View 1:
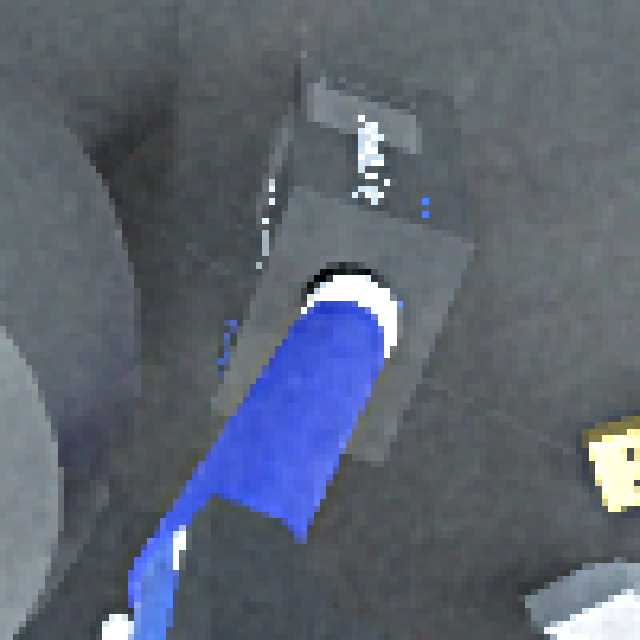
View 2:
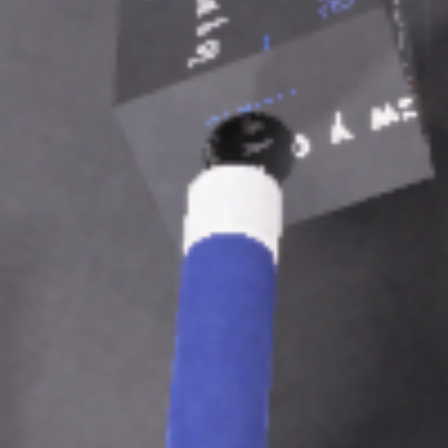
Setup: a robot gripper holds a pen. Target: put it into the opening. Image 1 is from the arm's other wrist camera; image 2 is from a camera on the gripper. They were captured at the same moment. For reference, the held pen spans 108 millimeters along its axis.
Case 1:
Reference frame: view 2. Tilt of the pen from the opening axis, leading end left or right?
right
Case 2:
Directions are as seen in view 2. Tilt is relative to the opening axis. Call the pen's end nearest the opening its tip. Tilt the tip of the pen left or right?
Left
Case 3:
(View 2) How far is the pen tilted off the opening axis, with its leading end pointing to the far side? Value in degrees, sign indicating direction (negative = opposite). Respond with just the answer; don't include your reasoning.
-14
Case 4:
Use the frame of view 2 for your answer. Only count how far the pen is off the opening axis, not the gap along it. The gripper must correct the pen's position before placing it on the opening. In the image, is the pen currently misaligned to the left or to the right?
To the left
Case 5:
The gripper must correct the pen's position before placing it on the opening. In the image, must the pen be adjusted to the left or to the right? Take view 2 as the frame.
To the right
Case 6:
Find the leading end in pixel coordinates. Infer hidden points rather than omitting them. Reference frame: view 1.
(352, 318)
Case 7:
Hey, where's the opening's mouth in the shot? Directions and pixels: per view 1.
(345, 305)
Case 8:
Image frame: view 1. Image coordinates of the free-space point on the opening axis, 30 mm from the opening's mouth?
(345, 428)
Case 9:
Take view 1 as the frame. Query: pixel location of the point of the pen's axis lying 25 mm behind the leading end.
(320, 376)
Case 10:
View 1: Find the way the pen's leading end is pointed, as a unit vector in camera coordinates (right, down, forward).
[0.28, -0.21, 0.94]
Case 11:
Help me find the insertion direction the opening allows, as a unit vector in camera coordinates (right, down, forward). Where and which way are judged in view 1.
[0.13, -0.41, 0.90]
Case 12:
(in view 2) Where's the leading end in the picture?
(235, 193)
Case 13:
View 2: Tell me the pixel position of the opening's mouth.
(250, 154)
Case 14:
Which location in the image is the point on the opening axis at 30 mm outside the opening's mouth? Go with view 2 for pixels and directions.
(257, 307)
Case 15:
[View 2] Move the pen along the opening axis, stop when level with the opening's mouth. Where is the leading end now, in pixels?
(234, 158)
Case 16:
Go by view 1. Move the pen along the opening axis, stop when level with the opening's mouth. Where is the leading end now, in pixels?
(352, 291)
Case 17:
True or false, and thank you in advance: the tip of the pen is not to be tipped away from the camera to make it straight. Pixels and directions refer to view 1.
True
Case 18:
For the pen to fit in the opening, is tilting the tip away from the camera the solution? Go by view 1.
No
